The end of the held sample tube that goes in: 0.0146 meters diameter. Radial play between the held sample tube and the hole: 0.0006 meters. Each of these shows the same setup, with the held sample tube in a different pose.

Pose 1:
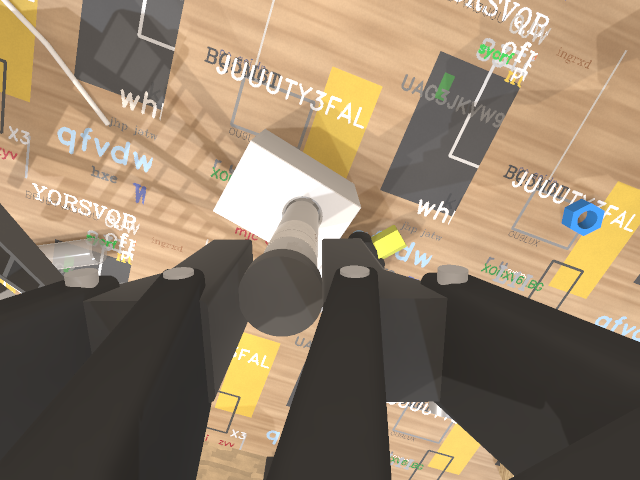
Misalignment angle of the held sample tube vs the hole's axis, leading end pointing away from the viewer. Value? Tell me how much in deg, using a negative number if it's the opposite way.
+8
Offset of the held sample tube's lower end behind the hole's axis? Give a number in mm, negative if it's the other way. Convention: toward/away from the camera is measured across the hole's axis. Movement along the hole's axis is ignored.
-0.1
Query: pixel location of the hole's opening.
(302, 215)
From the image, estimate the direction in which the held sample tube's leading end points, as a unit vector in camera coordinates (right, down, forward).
[0.00, -0.24, 0.97]

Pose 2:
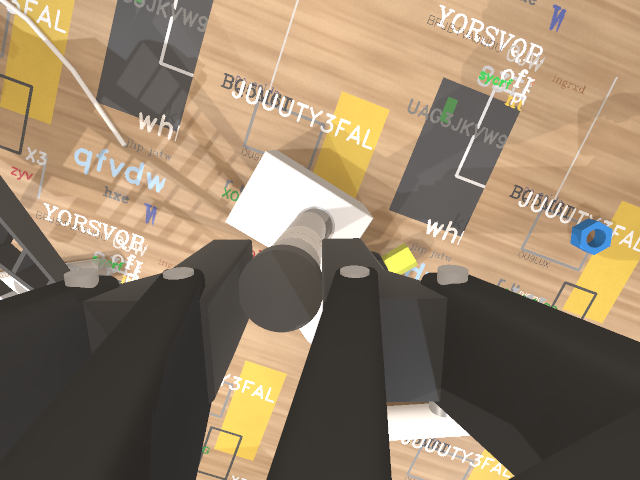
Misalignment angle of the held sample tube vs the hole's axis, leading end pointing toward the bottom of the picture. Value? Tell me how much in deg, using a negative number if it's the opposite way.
+4
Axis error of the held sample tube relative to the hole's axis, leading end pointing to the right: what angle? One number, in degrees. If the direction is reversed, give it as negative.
+2
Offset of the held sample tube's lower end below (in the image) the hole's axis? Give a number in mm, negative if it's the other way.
+0.5
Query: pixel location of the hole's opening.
(314, 226)
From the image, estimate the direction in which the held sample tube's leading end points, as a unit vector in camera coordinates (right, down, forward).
[0.04, -0.17, 0.98]

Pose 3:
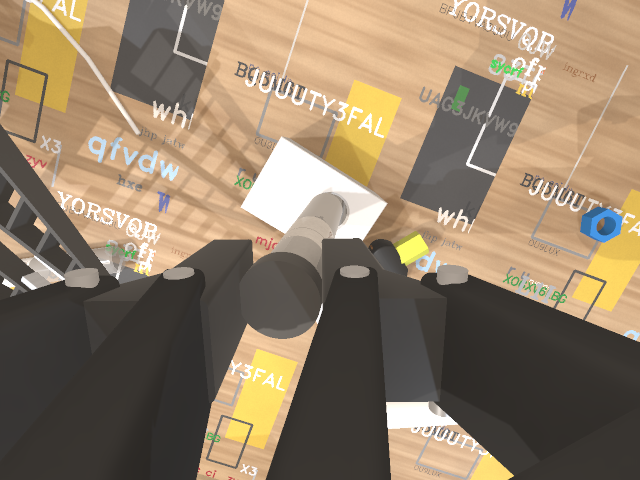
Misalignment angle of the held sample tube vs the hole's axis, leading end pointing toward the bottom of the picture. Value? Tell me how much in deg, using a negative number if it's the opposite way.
-3
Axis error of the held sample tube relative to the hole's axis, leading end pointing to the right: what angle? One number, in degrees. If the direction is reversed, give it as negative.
+7
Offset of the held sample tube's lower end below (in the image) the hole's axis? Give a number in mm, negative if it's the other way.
-1.8
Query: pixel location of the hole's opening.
(329, 212)
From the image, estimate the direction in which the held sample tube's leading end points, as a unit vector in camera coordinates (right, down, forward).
[0.12, -0.28, 0.95]

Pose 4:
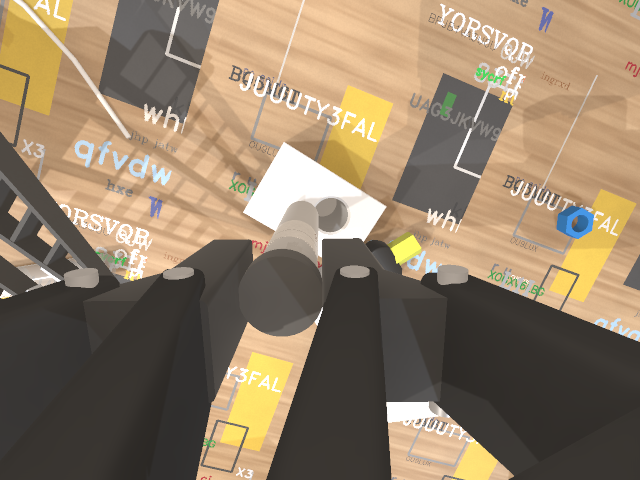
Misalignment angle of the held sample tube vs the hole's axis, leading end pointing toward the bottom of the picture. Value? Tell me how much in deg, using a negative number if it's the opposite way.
0
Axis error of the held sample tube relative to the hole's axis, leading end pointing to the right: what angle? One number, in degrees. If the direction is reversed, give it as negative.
+5
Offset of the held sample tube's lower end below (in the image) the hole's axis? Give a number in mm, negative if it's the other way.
-0.7
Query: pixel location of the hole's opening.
(330, 215)
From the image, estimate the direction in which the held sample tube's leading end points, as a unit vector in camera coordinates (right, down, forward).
[0.00, -0.24, 0.97]

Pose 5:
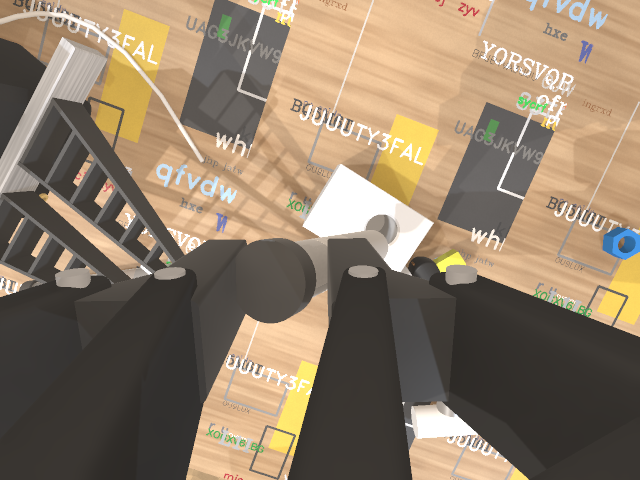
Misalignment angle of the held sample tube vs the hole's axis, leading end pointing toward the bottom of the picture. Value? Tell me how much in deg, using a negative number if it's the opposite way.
+6
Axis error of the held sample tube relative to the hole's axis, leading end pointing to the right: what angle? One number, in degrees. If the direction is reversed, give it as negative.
+21
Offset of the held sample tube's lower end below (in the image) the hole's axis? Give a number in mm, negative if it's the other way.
+3.0
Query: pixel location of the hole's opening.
(381, 230)
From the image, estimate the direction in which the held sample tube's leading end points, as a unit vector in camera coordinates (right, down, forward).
[0.36, -0.06, 0.93]

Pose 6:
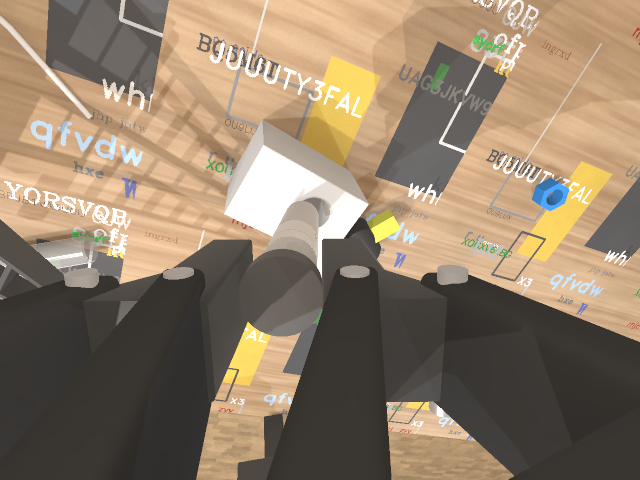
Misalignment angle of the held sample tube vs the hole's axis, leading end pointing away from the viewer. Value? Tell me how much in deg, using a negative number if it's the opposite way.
+19
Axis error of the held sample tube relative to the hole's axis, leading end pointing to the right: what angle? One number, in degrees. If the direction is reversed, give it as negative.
+4
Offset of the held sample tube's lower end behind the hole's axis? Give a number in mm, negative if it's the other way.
-3.4
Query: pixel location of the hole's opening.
(313, 214)
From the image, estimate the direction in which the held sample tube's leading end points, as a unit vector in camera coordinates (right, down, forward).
[0.00, -0.24, 0.97]

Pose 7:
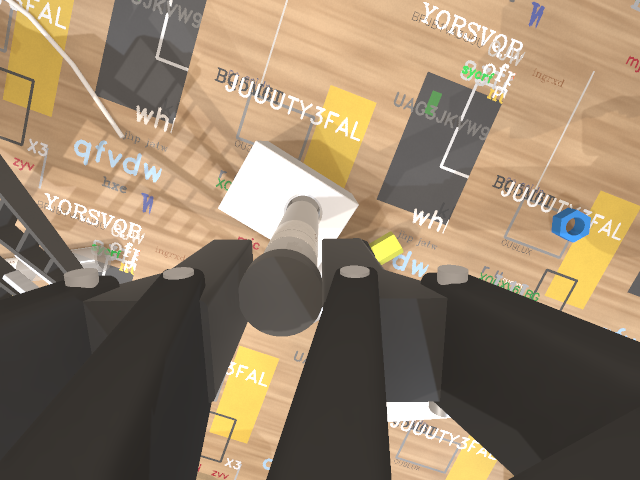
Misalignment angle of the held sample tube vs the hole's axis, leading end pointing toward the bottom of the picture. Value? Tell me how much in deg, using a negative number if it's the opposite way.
0
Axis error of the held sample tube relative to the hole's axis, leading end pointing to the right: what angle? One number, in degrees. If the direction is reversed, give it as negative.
0
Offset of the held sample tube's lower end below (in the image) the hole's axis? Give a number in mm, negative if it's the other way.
0.0
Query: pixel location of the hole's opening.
(302, 213)
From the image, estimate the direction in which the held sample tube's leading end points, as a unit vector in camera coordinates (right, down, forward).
[0.00, -0.24, 0.97]

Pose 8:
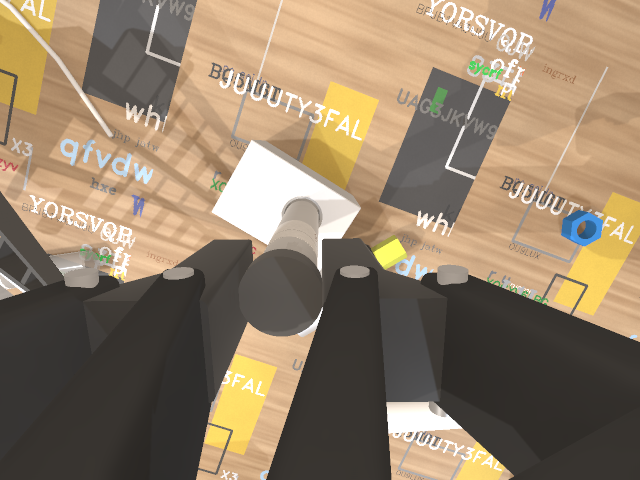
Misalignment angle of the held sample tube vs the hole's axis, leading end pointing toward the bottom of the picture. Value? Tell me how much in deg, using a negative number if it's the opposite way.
0
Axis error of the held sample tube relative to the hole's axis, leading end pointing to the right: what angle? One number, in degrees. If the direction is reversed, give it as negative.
0
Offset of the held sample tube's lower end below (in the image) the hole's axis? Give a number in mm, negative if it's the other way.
+0.2
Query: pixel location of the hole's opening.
(301, 216)
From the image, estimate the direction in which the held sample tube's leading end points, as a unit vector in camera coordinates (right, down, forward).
[0.00, -0.24, 0.97]
